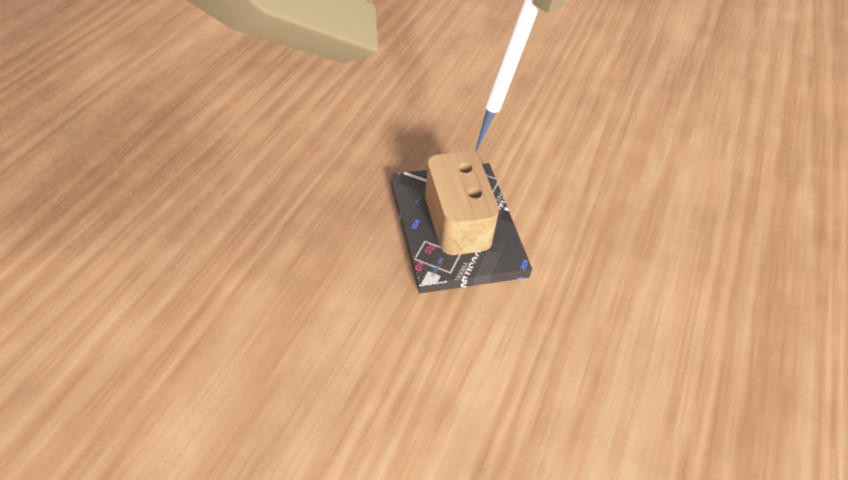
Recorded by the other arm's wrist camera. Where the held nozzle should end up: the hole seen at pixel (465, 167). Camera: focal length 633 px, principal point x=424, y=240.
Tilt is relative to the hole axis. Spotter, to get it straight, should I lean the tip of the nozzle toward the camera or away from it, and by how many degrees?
Away from the camera, 14.8°
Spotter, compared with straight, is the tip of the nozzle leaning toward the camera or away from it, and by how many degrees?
Toward the camera, 14.8°
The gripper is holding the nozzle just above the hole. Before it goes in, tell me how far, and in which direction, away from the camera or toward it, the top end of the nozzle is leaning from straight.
14.8 degrees, away from the camera
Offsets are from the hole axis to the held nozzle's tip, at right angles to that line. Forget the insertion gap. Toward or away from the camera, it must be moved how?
Toward the camera
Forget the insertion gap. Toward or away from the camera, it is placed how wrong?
Too far away from the camera
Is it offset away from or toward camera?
Away
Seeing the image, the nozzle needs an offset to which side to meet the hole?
The left
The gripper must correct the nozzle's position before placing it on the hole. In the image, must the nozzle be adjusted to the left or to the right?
To the left
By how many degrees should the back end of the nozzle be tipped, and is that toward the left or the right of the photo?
10.4°, toward the left.
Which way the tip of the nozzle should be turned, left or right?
It should be turned to the right.
